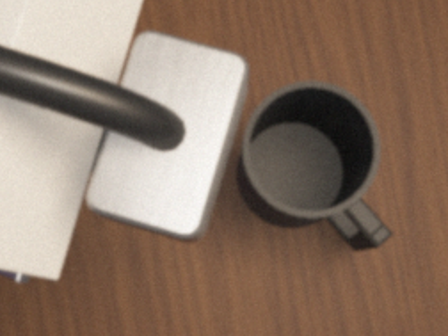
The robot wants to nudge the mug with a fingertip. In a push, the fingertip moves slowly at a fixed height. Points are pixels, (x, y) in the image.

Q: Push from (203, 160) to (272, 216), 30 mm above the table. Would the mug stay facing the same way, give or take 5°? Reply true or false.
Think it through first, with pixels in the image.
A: In the image, it goes mostly right.
The center of mass is at (305, 171).
The push's line passes below the center of mass.
Pushing right, below the center of mass, turns it counterclockwise.
Answer: false
